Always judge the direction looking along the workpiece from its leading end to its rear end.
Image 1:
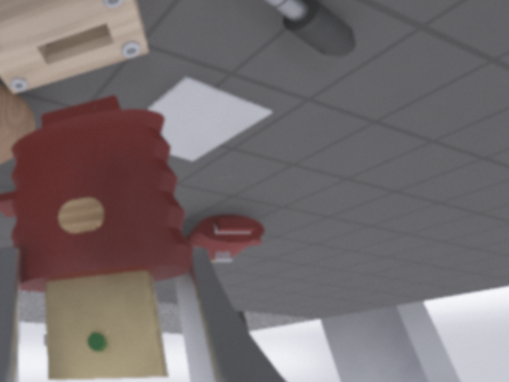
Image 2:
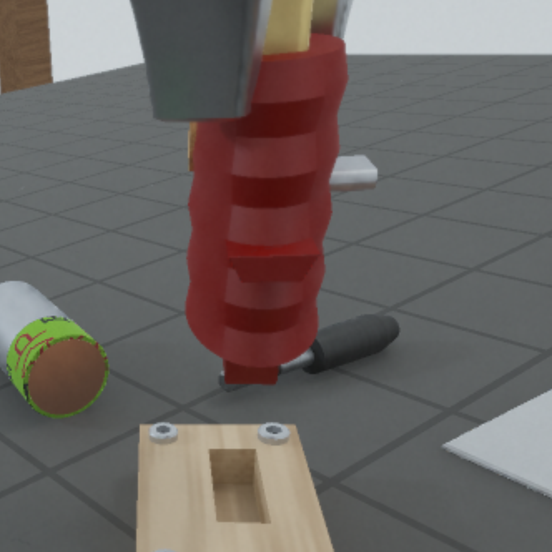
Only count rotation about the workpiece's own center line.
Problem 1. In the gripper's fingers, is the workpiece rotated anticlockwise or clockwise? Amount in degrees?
22.1 degrees clockwise
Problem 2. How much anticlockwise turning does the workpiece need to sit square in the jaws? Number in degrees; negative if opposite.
+22.1
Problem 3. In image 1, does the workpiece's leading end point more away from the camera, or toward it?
away
